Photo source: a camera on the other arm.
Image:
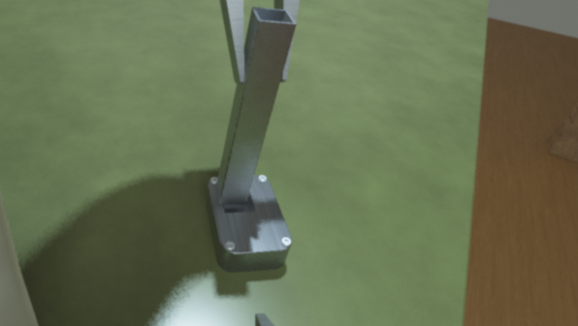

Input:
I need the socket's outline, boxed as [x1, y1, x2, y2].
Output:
[220, 189, 254, 212]
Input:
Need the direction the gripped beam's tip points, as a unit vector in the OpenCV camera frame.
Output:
[-0.11, 0.78, 0.62]
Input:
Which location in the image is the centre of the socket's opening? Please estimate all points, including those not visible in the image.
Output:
(237, 200)
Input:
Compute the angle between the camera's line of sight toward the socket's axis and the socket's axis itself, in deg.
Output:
43.9
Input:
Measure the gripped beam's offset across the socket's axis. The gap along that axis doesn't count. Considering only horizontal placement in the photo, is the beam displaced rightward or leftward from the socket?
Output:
It's displaced leftward.
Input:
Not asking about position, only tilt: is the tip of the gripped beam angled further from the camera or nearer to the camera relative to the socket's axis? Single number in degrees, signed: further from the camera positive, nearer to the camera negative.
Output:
-0.6
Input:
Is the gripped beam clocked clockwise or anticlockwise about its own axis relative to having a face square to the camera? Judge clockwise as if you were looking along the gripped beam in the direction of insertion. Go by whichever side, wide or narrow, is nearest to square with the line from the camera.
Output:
Anticlockwise
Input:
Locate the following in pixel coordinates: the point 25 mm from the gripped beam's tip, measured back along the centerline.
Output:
(237, 168)
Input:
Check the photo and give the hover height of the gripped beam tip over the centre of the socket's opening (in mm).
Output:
1
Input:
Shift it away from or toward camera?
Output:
Toward
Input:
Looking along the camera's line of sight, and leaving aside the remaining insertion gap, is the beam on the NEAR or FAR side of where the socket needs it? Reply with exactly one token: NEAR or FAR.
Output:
FAR
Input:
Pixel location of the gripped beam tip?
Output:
(231, 194)
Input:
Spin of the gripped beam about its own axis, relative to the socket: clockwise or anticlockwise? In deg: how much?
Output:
4.4° clockwise
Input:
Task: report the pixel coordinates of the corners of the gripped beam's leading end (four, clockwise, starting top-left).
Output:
(216, 183), (242, 184), (246, 204), (218, 203)
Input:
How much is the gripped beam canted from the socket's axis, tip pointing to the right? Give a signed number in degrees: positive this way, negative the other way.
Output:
-2.1
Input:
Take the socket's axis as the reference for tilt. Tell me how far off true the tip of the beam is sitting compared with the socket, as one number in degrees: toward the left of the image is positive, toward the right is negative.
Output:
2.1°
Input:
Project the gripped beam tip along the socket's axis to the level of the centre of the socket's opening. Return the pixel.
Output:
(230, 194)
